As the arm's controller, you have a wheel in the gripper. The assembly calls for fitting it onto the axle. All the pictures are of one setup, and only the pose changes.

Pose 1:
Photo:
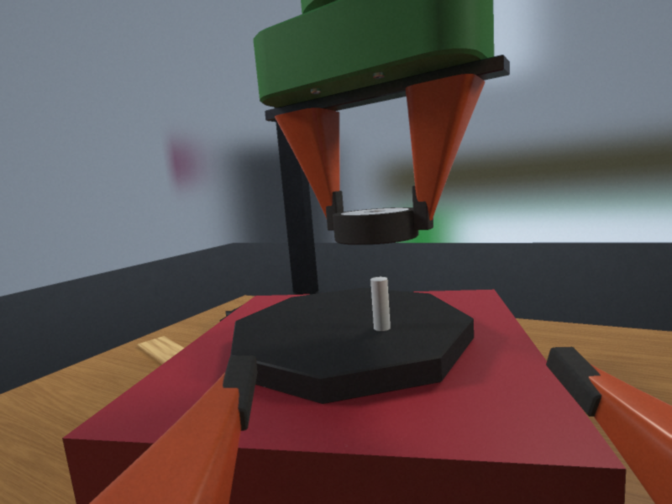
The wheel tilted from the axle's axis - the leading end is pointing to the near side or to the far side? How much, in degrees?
0.0 deg

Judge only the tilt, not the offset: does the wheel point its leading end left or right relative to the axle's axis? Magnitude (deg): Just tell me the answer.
0.0 deg

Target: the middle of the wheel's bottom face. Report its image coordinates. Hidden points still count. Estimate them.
(376, 238)

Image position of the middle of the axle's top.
(378, 278)

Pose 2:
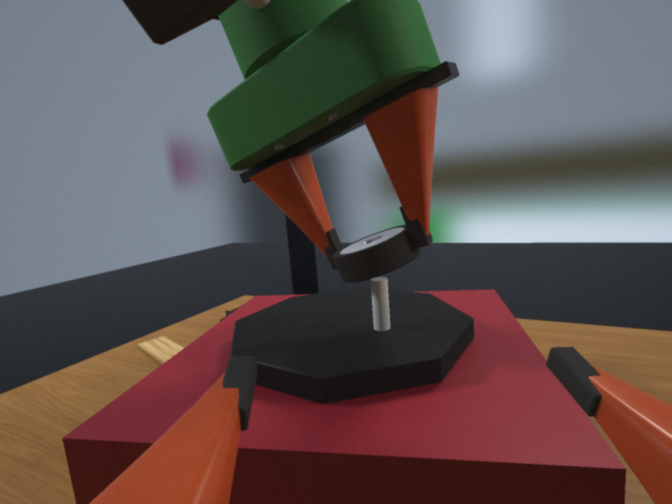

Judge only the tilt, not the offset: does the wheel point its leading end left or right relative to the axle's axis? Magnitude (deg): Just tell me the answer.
right, 17.4 deg

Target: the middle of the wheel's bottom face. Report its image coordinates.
(381, 265)

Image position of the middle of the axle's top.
(378, 278)

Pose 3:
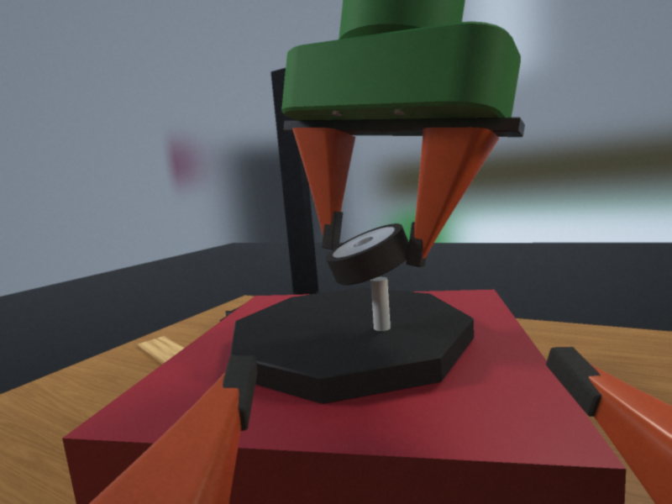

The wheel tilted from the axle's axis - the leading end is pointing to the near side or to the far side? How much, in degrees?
far side, 5.6 deg

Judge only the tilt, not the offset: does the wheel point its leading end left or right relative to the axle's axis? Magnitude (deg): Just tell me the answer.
right, 19.3 deg

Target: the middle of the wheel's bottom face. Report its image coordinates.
(373, 265)

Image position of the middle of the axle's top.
(378, 278)

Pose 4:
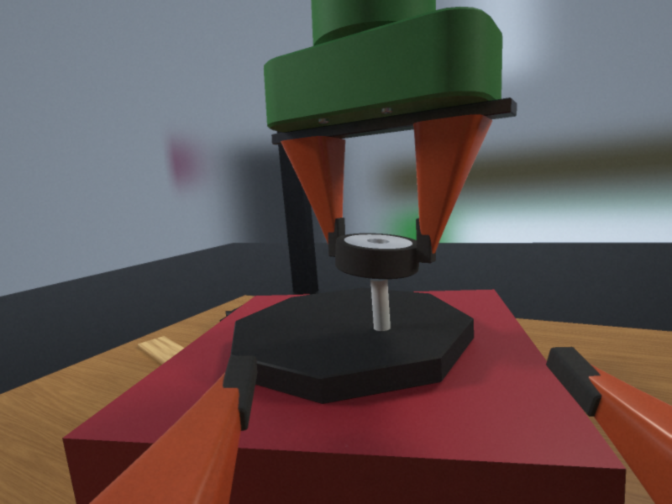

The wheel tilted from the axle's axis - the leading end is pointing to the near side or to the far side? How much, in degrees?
far side, 3.3 deg

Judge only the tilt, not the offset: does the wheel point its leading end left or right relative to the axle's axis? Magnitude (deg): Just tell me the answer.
left, 6.9 deg

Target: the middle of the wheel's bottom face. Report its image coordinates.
(376, 267)

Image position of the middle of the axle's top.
(378, 278)

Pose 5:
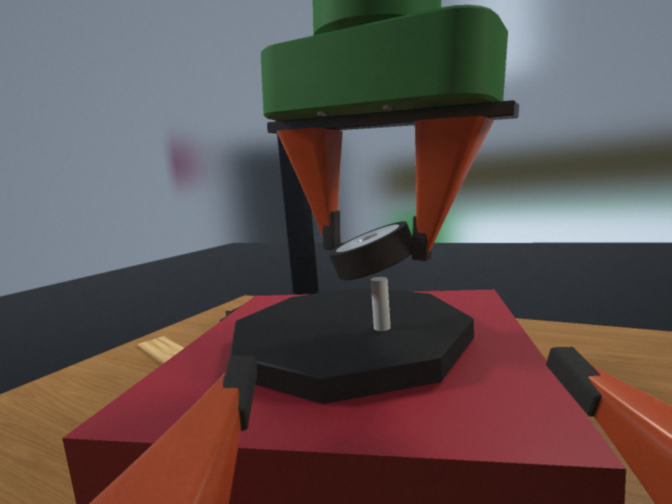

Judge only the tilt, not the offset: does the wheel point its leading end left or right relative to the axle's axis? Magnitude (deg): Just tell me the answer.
right, 18.4 deg

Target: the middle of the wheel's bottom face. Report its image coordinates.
(377, 262)

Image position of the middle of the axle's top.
(378, 278)

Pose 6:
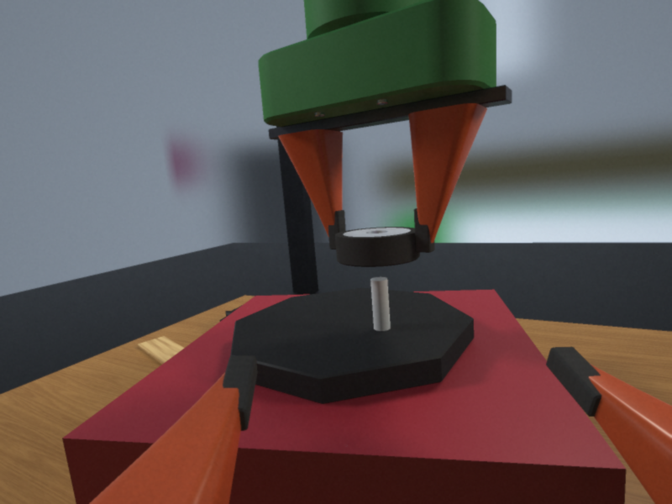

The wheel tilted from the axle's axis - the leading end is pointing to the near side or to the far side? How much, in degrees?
0.0 deg

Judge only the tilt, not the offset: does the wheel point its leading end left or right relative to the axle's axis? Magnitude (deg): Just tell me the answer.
left, 0.5 deg

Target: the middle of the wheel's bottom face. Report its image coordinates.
(378, 258)

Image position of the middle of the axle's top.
(378, 278)

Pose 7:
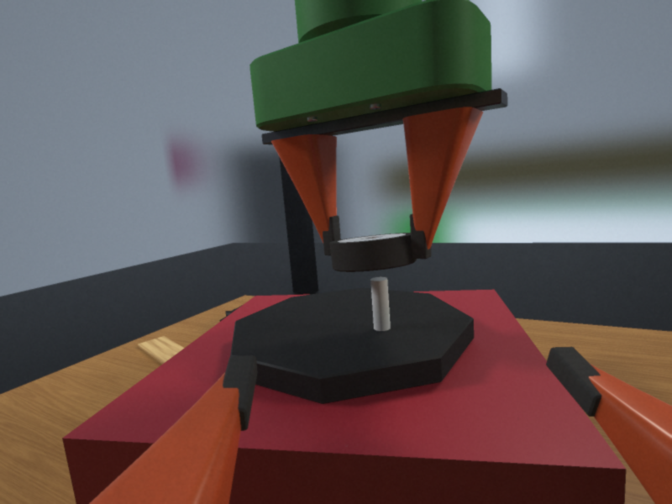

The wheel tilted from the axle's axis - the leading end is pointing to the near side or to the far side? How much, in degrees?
near side, 4.3 deg

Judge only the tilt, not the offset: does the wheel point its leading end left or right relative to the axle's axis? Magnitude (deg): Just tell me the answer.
right, 2.3 deg

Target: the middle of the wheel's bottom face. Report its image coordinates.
(374, 264)

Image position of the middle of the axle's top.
(378, 278)

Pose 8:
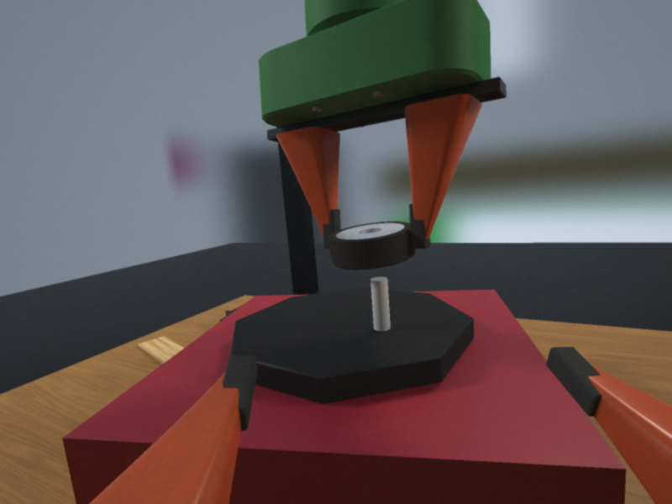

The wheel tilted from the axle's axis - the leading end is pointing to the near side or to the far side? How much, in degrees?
far side, 4.4 deg

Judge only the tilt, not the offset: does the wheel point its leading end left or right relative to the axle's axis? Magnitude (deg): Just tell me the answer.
right, 3.9 deg

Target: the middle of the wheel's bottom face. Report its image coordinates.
(373, 257)

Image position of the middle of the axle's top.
(378, 278)
